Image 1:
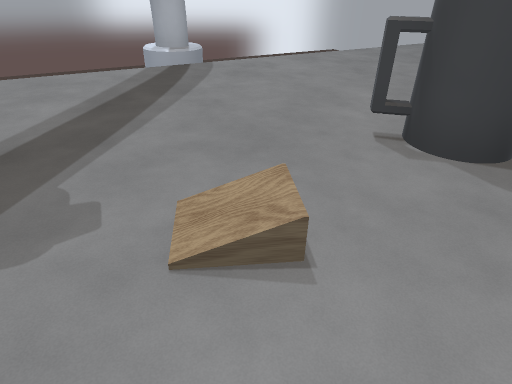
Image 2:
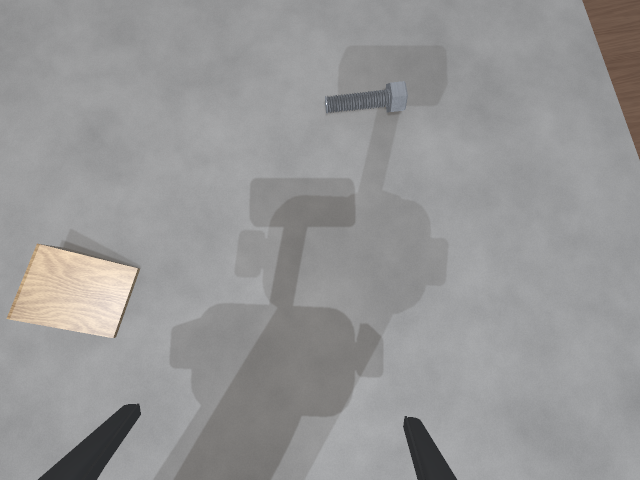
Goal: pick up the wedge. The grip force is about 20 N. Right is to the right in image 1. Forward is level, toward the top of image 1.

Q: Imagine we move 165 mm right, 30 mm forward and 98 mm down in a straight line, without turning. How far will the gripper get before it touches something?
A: About 143 mm
